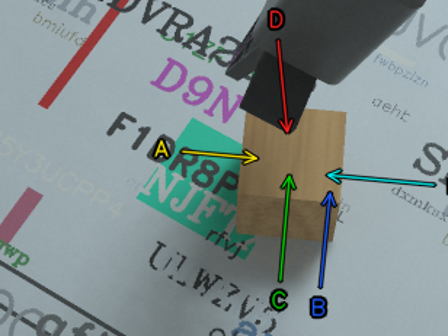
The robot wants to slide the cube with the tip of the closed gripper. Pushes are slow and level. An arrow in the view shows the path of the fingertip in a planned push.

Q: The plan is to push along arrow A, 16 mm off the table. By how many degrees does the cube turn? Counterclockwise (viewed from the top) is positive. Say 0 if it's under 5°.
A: -16
